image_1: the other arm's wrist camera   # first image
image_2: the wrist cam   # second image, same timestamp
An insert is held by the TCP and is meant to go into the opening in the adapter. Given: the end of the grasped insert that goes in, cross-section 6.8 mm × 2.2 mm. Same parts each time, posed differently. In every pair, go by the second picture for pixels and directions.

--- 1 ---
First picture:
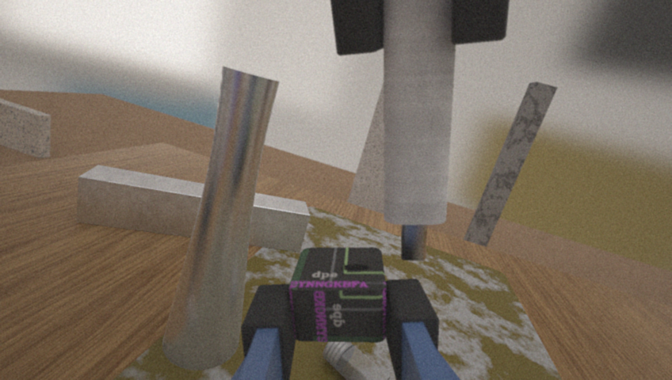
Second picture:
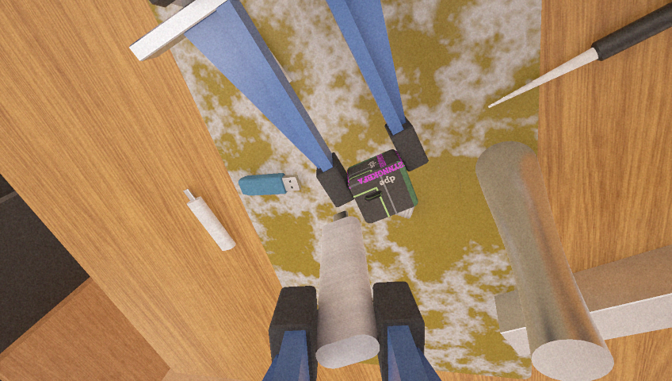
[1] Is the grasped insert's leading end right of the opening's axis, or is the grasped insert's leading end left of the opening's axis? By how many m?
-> 0.0153 m left
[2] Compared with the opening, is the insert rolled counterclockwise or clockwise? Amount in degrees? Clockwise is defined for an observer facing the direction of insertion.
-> 2.0° clockwise
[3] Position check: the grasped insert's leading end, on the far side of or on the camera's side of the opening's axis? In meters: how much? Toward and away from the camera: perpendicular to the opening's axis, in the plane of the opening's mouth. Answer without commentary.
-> 0.0055 m to the far side
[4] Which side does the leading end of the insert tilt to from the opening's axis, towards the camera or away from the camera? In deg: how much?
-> 0.0°
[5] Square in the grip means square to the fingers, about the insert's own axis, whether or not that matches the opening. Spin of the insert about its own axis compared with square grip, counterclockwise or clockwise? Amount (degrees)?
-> 19.4° counterclockwise
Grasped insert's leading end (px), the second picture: (340, 214)
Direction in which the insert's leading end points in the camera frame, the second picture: [-0.01, -0.42, 0.91]

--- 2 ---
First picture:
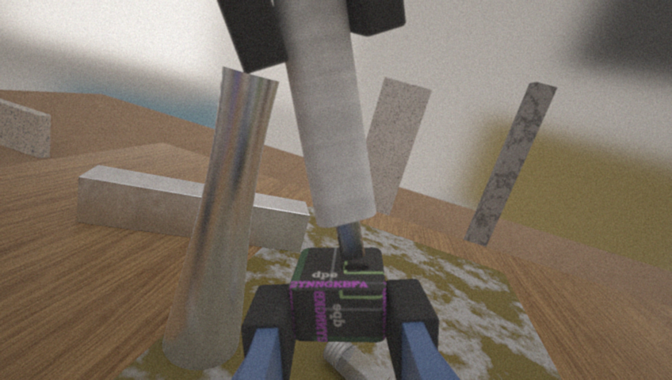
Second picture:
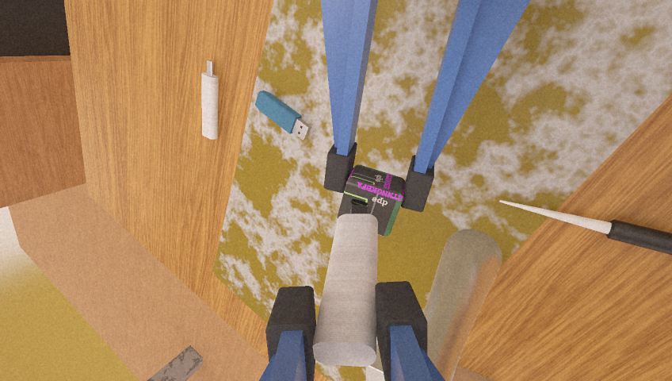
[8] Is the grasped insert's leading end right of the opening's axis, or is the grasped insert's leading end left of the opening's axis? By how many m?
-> 0.0003 m right
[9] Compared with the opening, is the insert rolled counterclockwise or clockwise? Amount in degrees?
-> 17.2° counterclockwise
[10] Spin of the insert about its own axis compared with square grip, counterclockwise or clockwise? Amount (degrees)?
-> 1.8° counterclockwise
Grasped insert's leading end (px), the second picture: (359, 207)
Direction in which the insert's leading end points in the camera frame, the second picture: [0.12, -0.48, 0.87]

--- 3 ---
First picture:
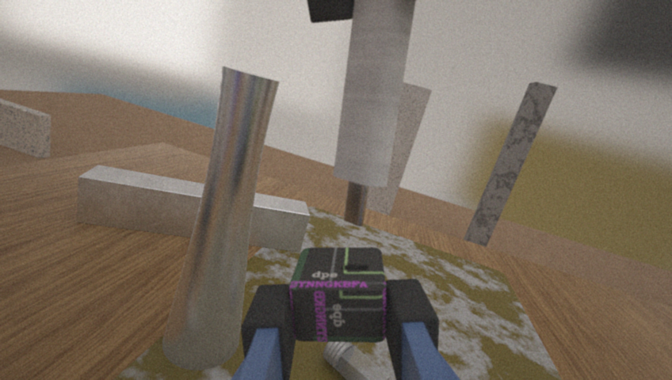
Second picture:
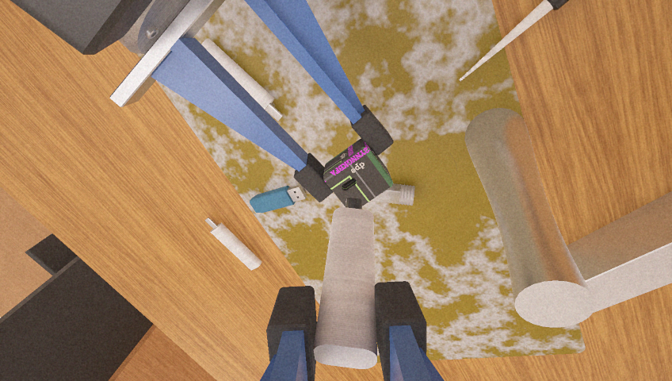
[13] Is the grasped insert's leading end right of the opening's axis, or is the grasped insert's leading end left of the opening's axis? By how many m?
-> 0.0016 m right
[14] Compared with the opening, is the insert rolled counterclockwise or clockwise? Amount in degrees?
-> 42.3° clockwise
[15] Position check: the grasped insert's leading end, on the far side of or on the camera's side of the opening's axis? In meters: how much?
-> 0.0024 m to the far side
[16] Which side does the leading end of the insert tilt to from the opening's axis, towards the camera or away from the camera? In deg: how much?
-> 9.5° towards
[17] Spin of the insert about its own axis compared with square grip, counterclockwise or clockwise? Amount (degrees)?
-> 8.0° clockwise
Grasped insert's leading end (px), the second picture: (354, 200)
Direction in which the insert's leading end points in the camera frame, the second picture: [0.08, -0.54, 0.84]
